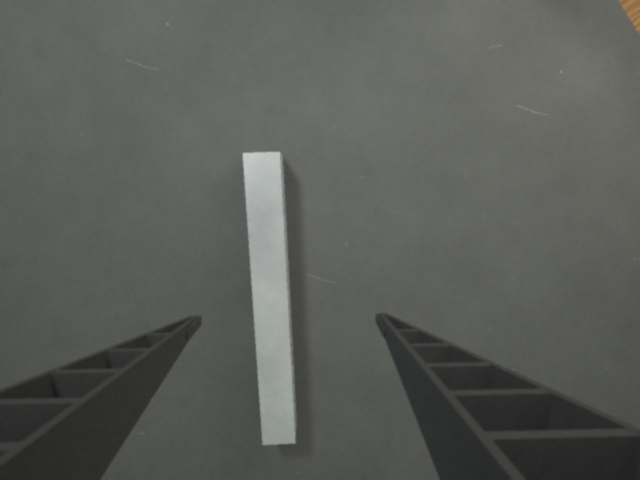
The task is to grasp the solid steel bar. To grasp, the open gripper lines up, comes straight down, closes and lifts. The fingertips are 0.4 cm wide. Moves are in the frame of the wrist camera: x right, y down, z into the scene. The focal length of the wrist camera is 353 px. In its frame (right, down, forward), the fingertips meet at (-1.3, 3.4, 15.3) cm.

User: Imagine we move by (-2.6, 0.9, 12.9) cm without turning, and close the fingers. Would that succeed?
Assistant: Yes

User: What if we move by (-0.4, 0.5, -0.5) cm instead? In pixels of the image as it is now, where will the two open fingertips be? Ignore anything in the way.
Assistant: (188, 335) and (368, 333)

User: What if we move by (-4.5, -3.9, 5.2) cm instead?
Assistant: (154, 232) and (284, 231)

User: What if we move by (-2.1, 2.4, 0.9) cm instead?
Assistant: (161, 368) and (326, 366)

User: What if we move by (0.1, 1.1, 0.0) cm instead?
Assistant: (204, 344) and (378, 342)

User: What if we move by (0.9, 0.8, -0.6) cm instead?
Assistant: (219, 343) and (399, 340)

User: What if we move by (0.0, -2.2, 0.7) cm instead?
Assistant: (206, 267) and (373, 265)

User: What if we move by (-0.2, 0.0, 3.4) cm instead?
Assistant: (218, 305) and (360, 303)
